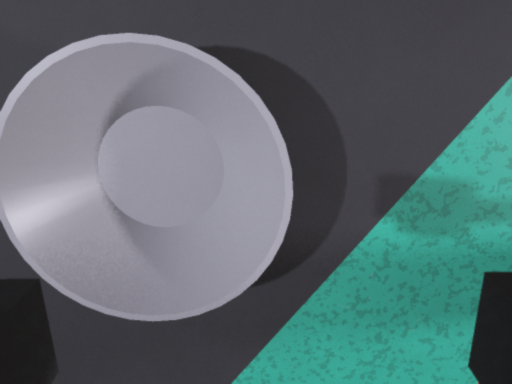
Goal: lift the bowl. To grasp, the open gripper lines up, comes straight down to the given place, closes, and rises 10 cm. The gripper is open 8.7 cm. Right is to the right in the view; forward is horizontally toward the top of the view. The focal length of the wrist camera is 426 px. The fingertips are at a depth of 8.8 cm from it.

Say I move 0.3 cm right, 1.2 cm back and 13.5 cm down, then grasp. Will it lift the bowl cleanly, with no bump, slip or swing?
No

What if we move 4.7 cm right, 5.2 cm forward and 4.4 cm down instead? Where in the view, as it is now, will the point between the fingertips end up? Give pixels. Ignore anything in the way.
(439, 51)
